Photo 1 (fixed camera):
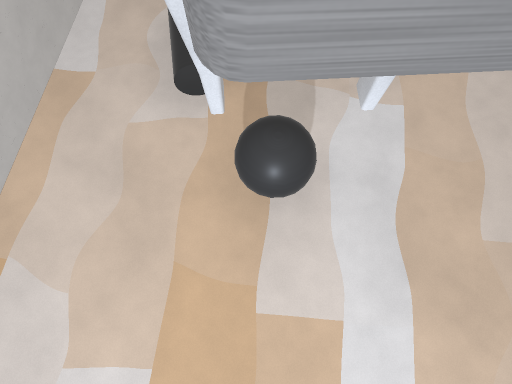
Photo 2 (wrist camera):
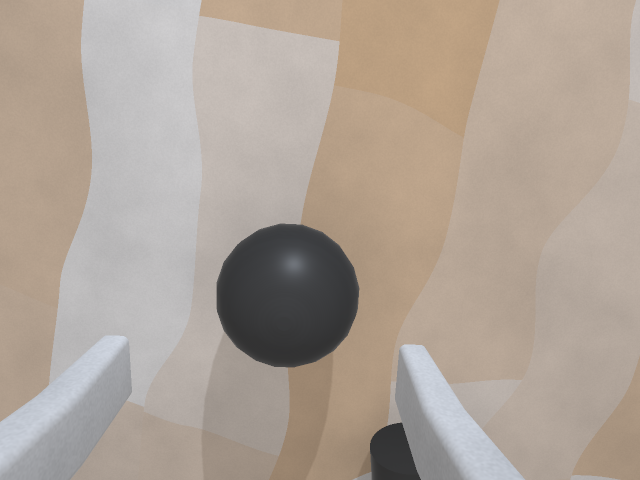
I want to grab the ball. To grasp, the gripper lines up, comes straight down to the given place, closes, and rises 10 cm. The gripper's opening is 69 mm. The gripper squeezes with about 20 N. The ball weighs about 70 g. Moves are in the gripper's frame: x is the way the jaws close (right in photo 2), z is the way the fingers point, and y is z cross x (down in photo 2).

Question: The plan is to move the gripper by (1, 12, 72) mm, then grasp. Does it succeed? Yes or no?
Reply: Yes

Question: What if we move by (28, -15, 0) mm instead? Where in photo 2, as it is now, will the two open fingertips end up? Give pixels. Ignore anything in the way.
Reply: (237, 314) and (509, 323)

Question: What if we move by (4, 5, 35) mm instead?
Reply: (182, 328) and (388, 334)

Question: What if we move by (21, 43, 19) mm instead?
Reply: (226, 460) and (441, 465)

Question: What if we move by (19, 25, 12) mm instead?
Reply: (216, 424) and (447, 430)
